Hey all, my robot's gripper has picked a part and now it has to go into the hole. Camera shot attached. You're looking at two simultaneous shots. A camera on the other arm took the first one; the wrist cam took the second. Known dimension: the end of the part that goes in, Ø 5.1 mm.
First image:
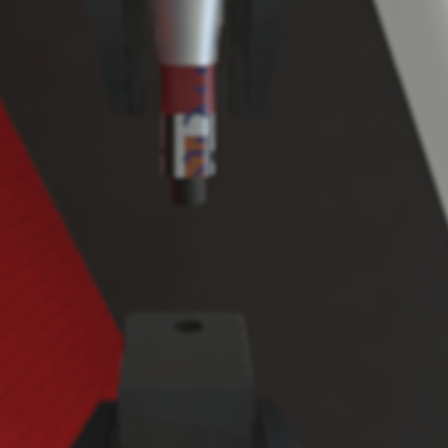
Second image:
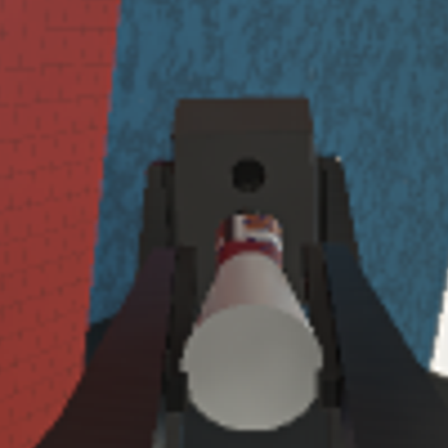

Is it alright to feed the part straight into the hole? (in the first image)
Yes. It's lined up and straight, so slide it straight in.
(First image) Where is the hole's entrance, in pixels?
(188, 326)
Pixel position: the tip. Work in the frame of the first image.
(187, 201)
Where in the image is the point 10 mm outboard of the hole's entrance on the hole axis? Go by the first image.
(188, 272)
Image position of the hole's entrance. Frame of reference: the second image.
(248, 175)
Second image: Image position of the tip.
(248, 225)
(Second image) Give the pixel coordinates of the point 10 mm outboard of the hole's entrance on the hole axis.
(248, 197)
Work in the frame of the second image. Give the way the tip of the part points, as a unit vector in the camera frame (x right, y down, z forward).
[-0.03, -0.41, 0.91]
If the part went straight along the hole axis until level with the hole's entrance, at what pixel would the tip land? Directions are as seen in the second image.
(247, 175)
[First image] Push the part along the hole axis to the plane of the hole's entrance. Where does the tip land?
(188, 326)
